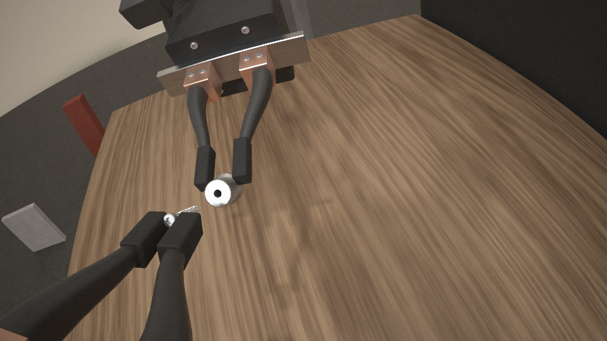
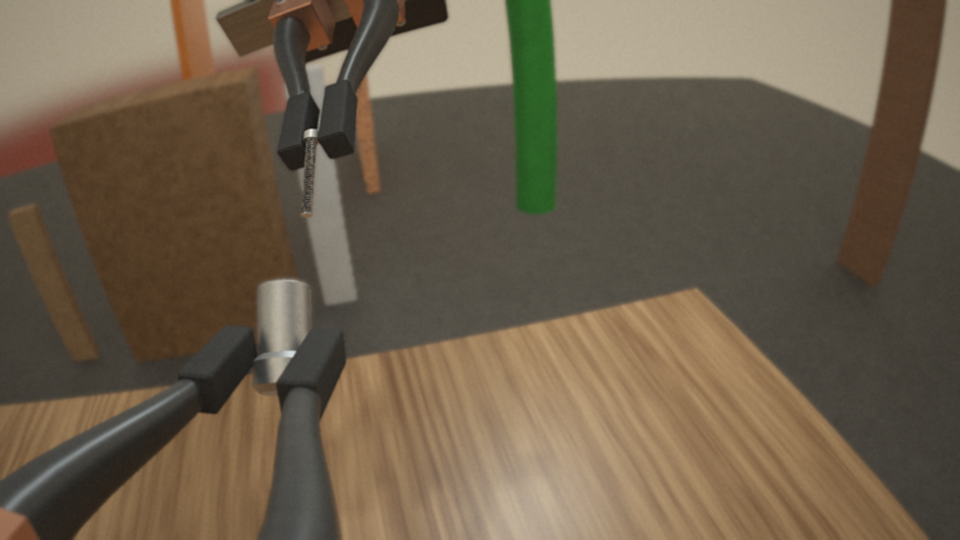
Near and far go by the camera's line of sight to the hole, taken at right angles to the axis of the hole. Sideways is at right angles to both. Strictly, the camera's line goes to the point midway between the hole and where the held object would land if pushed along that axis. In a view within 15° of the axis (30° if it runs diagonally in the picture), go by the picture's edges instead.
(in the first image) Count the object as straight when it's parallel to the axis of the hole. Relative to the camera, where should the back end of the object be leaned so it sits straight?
Toward the camera
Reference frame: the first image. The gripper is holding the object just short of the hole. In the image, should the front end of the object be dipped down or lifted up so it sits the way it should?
up
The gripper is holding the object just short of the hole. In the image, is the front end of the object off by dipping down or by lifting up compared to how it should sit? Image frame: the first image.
down
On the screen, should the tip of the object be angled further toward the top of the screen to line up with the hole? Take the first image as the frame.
Yes
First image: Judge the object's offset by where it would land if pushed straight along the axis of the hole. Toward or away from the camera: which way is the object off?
Away from the camera
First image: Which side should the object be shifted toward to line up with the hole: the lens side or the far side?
the lens side
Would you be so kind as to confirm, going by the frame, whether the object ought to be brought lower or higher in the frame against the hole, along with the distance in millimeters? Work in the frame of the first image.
Higher, 1.6 mm
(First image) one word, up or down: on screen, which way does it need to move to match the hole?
up
